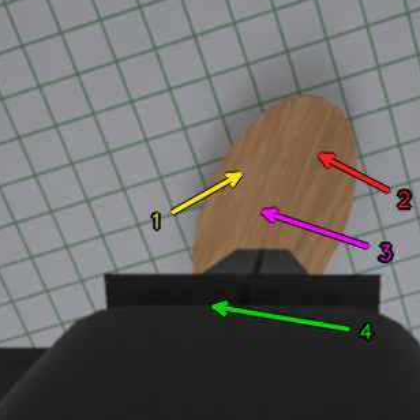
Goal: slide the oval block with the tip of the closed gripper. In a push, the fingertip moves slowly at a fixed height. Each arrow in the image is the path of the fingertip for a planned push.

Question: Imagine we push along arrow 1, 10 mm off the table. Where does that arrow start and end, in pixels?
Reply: From (173, 212) to (239, 174)

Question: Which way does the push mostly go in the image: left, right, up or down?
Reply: right

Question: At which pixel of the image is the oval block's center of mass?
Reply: (273, 215)

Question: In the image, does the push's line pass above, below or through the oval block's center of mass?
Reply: Above it

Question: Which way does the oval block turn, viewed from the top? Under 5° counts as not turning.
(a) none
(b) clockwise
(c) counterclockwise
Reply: b
